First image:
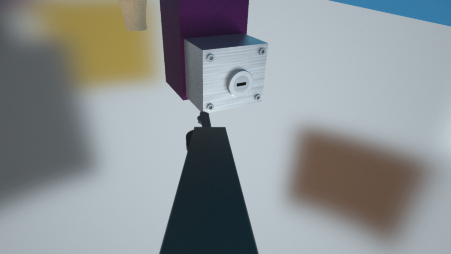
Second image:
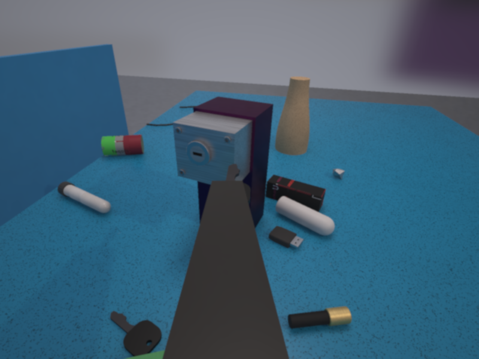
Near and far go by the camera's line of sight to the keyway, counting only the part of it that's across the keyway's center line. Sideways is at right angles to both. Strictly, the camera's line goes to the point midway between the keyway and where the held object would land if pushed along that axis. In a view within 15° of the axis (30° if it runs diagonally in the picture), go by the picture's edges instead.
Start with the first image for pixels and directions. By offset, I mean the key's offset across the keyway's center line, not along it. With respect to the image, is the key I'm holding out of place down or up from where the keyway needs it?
down
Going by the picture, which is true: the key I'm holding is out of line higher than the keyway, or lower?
lower
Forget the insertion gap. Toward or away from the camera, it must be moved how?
Away from the camera
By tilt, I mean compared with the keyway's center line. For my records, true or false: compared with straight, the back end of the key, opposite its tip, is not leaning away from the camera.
True
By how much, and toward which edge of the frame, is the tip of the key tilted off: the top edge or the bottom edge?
13° toward the top edge
